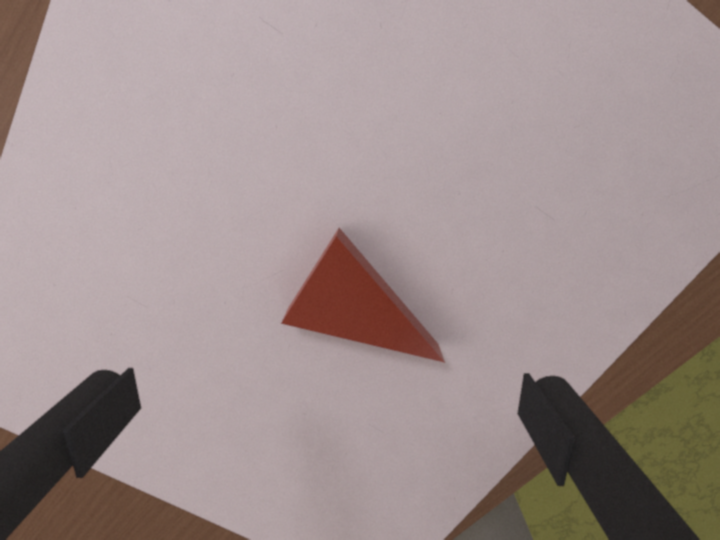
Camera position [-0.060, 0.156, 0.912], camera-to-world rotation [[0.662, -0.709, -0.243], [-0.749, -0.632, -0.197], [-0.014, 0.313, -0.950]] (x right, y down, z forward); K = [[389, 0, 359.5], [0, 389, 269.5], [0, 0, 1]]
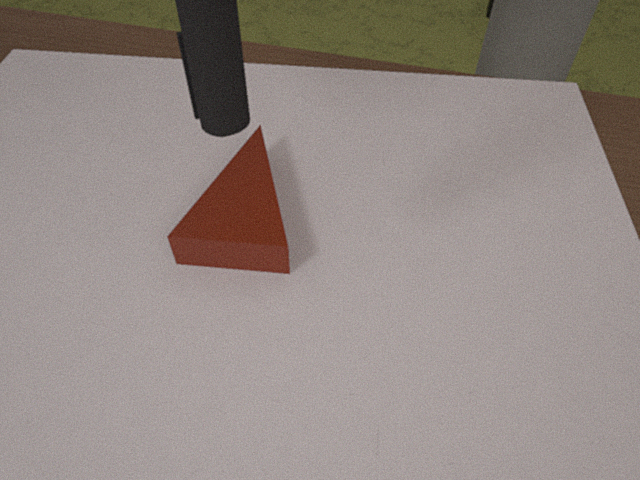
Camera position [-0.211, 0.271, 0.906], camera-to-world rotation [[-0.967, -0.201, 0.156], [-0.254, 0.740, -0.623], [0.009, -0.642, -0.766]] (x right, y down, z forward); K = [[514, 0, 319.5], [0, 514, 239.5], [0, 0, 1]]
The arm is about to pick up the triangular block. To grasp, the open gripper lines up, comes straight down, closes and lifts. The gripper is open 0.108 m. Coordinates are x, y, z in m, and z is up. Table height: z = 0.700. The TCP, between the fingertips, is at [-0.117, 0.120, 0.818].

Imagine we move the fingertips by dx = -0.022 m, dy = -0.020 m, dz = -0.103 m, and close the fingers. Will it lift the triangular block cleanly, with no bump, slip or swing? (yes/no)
yes

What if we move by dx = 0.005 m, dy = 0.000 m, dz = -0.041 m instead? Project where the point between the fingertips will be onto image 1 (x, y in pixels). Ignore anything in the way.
[346, 317]

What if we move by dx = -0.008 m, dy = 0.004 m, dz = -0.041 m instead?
[316, 332]

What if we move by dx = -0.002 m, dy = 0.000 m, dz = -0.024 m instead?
[329, 352]

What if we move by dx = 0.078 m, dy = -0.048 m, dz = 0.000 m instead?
[664, 305]
